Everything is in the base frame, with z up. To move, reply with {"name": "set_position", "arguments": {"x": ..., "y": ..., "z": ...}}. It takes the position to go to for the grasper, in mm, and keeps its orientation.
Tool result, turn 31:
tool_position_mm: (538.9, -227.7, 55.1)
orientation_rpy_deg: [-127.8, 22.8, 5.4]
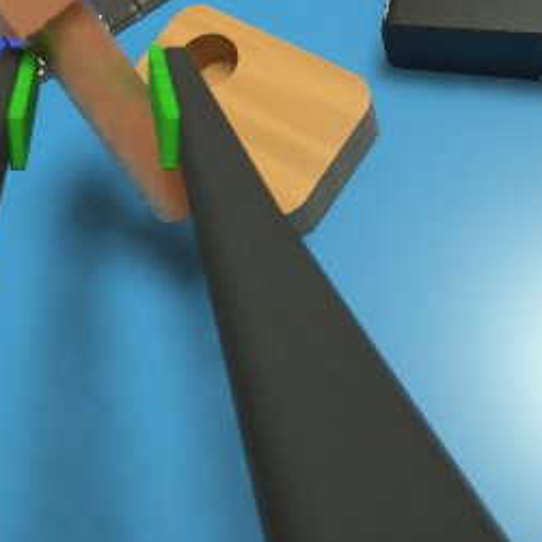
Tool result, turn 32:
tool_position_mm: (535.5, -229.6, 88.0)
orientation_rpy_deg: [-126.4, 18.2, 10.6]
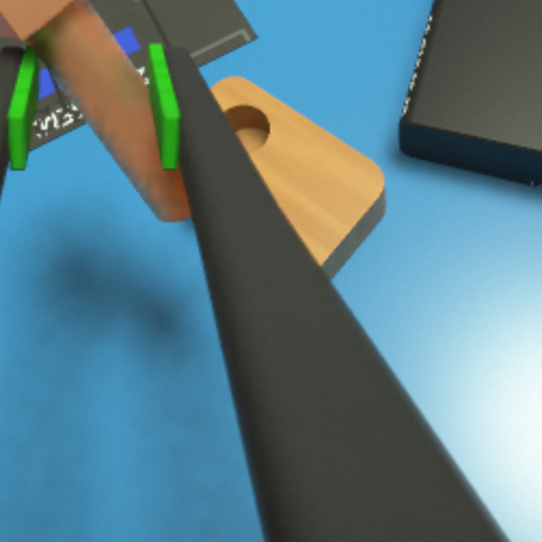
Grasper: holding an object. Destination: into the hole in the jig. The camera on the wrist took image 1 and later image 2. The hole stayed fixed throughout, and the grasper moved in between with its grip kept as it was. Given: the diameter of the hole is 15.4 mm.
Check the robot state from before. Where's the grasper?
(535.5, -229.6, 88.0)
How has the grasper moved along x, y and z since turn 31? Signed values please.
(-3.4, -1.9, 32.9)
